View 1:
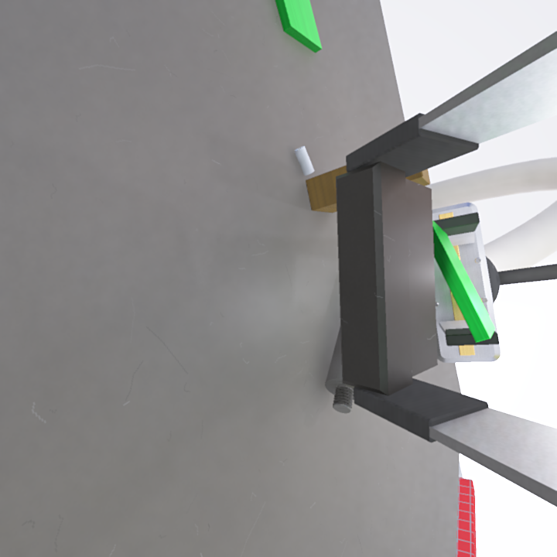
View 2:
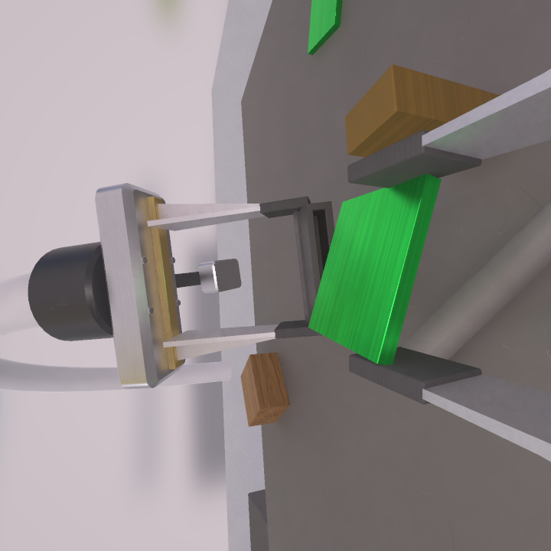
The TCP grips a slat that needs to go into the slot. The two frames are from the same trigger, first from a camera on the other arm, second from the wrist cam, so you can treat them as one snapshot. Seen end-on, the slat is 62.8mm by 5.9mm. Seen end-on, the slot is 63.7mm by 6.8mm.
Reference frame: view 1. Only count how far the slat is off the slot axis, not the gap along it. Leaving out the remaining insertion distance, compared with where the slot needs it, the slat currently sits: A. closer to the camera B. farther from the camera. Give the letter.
A

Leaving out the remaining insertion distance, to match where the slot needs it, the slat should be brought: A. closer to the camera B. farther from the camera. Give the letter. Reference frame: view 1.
B

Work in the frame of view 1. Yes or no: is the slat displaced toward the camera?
Yes

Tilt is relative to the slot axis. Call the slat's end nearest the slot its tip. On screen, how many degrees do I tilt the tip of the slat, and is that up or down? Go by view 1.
3°, down

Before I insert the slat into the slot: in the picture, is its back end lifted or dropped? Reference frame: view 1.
Dropped

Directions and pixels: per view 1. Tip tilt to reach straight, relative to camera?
13° away from the camera.

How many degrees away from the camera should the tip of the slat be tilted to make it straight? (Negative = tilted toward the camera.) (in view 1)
13°

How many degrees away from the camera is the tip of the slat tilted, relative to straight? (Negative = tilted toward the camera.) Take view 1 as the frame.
-13°
